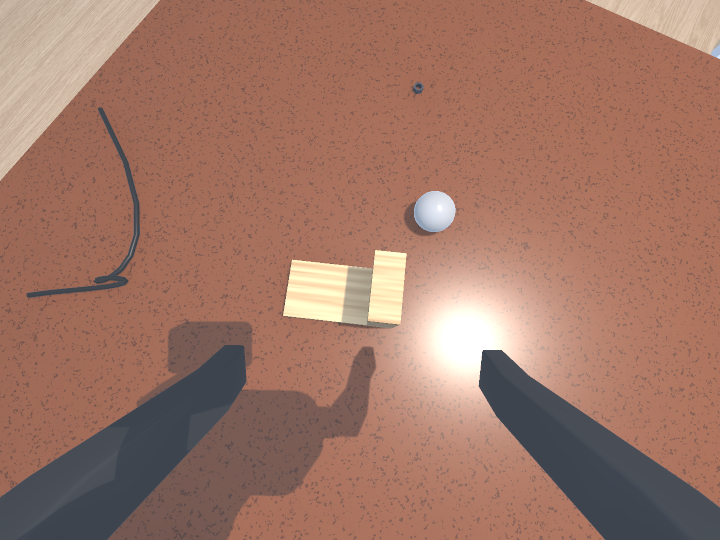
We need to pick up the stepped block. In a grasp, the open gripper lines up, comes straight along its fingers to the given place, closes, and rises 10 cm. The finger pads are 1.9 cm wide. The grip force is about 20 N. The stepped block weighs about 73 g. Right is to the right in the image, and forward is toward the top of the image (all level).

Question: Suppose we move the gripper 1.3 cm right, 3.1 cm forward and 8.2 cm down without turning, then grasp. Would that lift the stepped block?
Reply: Yes.

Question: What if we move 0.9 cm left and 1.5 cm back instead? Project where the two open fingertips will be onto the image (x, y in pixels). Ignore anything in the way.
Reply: (223, 400) and (463, 405)

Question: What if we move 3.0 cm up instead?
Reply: (216, 370) and (508, 375)
